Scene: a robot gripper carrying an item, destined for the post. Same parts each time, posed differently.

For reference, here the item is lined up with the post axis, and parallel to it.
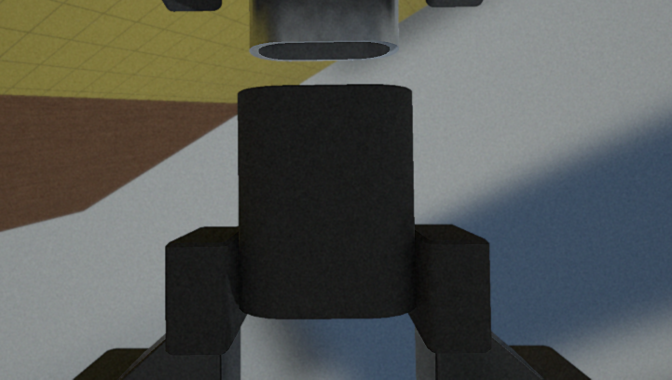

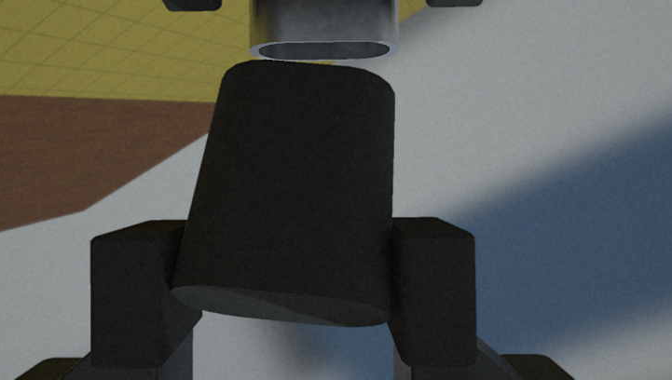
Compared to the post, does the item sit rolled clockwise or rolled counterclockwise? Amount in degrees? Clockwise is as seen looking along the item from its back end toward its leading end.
0°
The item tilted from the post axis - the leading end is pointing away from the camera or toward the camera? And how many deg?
Away, 28°
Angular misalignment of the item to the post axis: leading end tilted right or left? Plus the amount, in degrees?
Right, 6°
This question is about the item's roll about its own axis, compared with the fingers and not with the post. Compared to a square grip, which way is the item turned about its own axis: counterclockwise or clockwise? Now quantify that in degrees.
Clockwise, 1°
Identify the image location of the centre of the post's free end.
(324, 51)
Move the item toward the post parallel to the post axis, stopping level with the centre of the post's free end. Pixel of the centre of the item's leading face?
(307, 51)
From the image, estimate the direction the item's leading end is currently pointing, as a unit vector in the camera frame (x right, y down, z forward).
[0.10, -0.87, 0.49]
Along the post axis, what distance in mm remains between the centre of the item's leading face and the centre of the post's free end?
7.1 mm

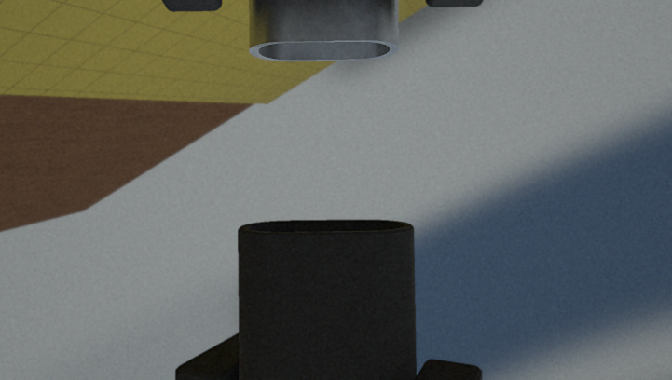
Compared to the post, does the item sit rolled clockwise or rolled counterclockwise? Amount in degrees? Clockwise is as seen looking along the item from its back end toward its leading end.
0°
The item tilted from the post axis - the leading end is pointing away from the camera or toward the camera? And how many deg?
0°
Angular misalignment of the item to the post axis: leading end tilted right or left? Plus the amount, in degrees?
0°
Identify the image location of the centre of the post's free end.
(324, 51)
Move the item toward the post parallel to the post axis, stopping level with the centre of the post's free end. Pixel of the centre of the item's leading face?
(323, 51)
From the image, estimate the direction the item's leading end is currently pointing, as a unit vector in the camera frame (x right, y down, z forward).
[-0.01, -1.00, 0.02]
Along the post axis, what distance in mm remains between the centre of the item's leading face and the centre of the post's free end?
27.6 mm

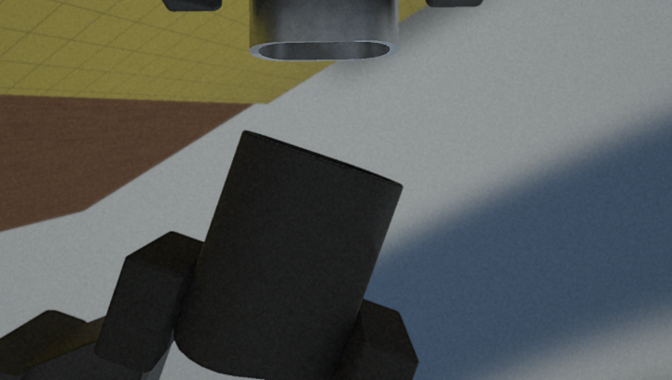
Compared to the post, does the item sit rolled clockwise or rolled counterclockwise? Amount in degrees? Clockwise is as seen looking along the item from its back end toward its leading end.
Clockwise, 25°
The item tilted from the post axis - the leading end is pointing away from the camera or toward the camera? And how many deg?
Toward, 4°
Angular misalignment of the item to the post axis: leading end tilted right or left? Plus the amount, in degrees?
Right, 20°
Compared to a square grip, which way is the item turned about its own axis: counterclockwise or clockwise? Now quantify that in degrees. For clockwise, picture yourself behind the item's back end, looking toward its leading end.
Clockwise, 25°
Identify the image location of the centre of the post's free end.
(324, 51)
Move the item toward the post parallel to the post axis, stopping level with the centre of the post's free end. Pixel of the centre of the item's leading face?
(324, 52)
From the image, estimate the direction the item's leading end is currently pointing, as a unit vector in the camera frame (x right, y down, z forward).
[0.33, -0.94, -0.04]
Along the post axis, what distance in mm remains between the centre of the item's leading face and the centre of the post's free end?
16.9 mm

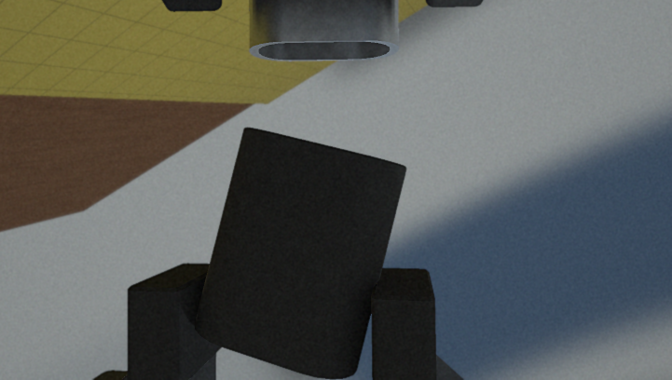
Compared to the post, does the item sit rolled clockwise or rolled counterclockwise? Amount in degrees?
Counterclockwise, 9°
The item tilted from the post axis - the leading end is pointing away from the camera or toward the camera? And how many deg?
0°
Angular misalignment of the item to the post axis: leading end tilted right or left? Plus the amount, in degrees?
Right, 15°
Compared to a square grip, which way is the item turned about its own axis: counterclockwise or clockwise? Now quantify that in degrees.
0°
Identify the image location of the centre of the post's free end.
(324, 51)
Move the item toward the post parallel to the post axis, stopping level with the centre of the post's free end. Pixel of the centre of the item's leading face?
(324, 56)
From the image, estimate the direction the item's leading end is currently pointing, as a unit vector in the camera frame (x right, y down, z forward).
[0.24, -0.97, 0.02]
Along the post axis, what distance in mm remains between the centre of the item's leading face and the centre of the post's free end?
15.0 mm

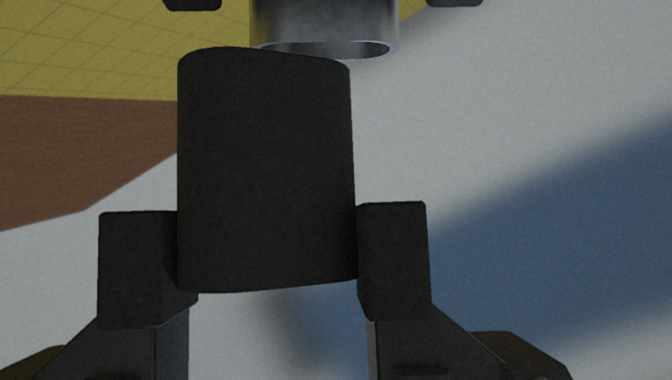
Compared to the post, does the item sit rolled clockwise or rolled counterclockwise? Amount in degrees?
Clockwise, 28°
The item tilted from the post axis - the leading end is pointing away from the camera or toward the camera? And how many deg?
Away, 6°
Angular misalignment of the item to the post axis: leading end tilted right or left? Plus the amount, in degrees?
Left, 1°
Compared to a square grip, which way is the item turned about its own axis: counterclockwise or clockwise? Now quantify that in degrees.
Clockwise, 28°
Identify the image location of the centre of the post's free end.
(324, 51)
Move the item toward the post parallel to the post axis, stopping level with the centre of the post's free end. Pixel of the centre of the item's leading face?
(266, 52)
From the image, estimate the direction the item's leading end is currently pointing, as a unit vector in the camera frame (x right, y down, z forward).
[-0.03, -0.99, 0.13]
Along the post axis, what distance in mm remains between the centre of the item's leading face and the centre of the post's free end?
2.6 mm

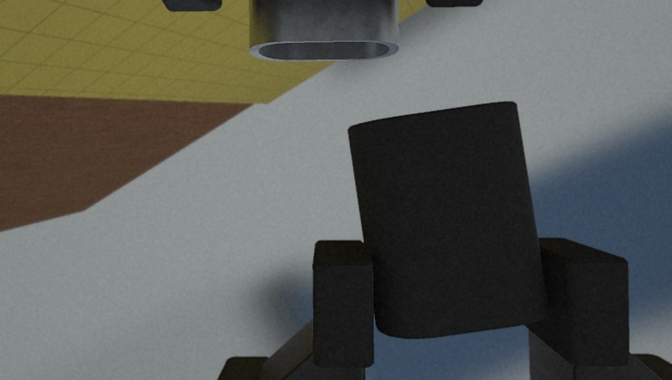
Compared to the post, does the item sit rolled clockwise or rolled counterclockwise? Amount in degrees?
0°
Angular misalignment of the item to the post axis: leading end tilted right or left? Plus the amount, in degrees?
Left, 7°
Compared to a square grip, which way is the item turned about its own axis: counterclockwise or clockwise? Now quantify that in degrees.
0°
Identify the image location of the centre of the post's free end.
(324, 51)
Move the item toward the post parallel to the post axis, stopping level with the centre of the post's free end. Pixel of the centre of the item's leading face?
(428, 55)
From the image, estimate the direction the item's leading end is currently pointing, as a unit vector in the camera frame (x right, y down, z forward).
[-0.14, -0.99, 0.03]
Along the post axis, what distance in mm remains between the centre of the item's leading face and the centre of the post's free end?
10.1 mm

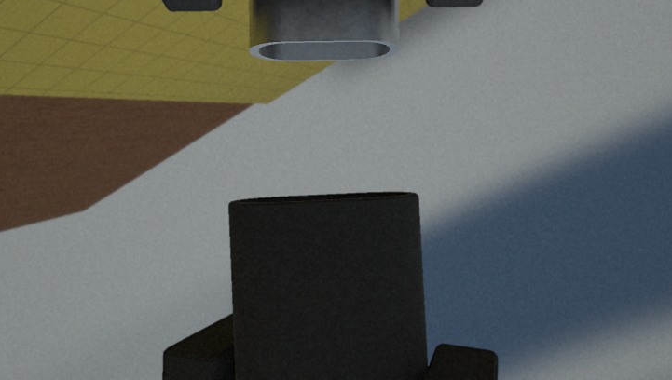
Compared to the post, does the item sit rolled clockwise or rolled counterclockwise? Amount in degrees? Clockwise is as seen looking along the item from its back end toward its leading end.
Clockwise, 2°
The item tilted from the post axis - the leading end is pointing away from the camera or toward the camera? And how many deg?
0°
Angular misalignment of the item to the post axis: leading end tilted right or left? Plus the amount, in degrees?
Left, 2°
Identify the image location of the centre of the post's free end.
(324, 51)
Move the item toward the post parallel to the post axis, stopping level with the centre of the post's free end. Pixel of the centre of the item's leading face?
(321, 42)
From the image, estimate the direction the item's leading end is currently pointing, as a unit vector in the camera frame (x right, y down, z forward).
[-0.05, -1.00, 0.03]
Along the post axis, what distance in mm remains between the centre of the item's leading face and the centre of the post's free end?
22.7 mm
